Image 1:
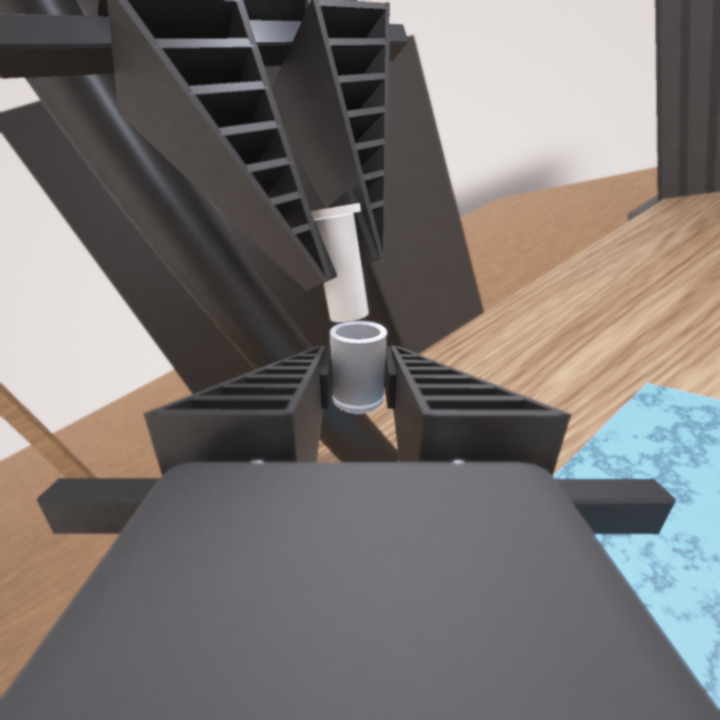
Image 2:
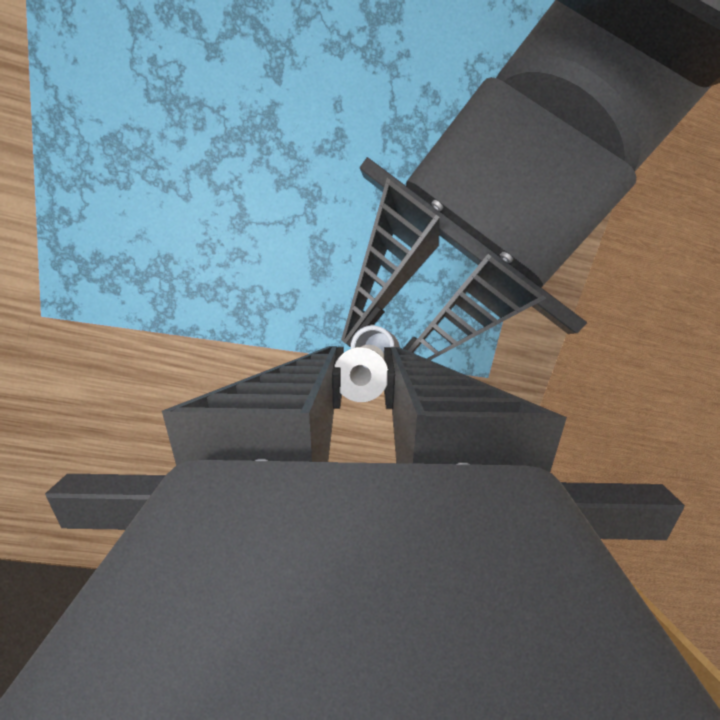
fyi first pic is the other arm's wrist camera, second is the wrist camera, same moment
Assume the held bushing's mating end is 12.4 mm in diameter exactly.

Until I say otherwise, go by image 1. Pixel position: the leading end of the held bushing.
(349,315)

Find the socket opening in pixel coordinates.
(358,330)

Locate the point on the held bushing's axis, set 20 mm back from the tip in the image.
(338,252)

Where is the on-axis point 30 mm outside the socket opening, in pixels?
(358,231)

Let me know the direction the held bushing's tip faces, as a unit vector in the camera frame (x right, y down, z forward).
[0.15, 0.90, 0.40]

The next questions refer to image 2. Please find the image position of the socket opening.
(372,347)

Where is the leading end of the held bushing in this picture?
(369,360)

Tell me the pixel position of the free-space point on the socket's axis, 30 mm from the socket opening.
(356,345)

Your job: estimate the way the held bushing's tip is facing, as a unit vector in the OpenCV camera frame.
[0.11, -0.14, 0.98]

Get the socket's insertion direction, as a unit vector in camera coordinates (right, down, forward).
[0.21, -0.01, 0.98]

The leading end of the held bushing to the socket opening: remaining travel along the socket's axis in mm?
3.6 mm

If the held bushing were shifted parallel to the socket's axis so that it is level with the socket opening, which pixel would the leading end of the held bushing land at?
(370,360)

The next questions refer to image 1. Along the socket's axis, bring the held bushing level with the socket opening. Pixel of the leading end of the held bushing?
(349,325)

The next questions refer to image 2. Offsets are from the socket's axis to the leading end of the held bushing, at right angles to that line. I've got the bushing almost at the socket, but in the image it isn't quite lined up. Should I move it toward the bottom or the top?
top

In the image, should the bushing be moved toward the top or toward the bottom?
Top

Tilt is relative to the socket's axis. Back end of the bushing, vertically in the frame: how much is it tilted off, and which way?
8°, down

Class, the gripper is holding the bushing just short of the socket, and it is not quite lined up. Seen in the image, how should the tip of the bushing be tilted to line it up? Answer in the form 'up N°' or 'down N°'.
down 8°

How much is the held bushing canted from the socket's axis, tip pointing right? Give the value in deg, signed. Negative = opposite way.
-6

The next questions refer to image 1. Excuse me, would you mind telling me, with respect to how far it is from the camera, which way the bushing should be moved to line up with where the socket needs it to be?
Nearer the camera

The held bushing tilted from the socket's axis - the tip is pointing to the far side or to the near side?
Near side

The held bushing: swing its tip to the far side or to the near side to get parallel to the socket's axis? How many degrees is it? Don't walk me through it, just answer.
Far side, 2°

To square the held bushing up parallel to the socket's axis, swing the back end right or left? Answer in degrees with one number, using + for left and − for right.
-9
